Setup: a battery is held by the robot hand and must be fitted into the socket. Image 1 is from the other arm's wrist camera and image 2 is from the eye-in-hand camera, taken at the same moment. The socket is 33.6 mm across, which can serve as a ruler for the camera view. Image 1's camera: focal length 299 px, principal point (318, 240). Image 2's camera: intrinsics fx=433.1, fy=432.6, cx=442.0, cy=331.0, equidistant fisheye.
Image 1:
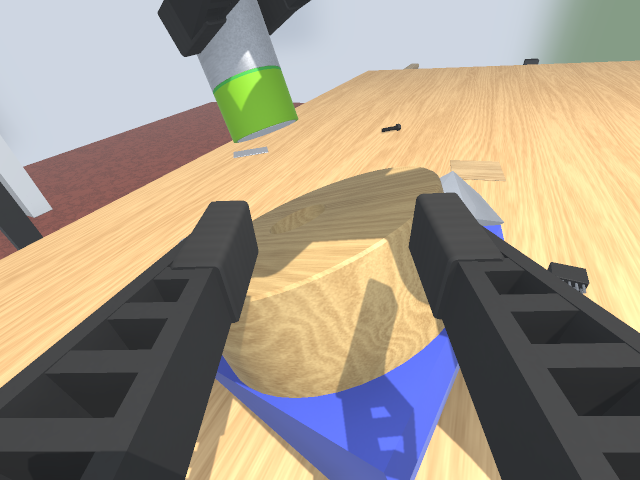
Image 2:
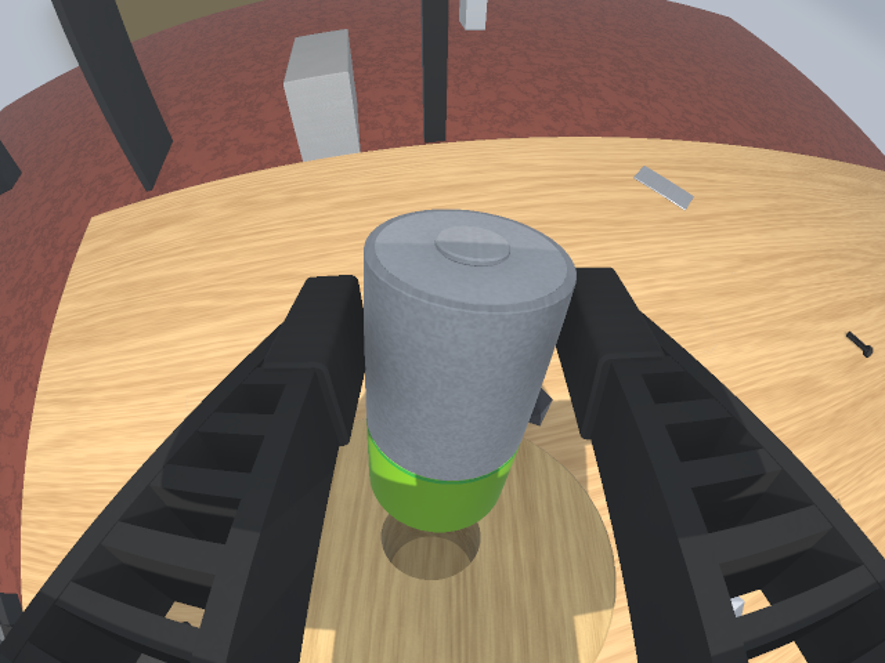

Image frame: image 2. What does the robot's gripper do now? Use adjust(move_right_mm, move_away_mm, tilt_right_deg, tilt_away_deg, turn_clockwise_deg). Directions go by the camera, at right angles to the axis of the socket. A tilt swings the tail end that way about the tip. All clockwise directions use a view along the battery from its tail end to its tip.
adjust(-1.4, 5.0, -4, 1, 0)
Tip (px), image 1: (266, 131)
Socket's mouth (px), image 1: (297, 218)
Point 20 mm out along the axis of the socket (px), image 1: (281, 184)
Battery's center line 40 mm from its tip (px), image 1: (231, 41)
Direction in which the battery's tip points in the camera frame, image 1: [0.33, 0.90, 0.29]
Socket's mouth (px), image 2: (430, 534)
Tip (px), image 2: (436, 473)
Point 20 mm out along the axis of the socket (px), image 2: (430, 506)
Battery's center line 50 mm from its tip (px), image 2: (463, 307)
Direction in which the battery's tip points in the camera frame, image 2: [-0.10, 0.78, 0.62]
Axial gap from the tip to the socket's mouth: 46 mm
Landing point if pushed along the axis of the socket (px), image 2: (434, 547)
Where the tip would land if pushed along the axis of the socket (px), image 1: (305, 216)
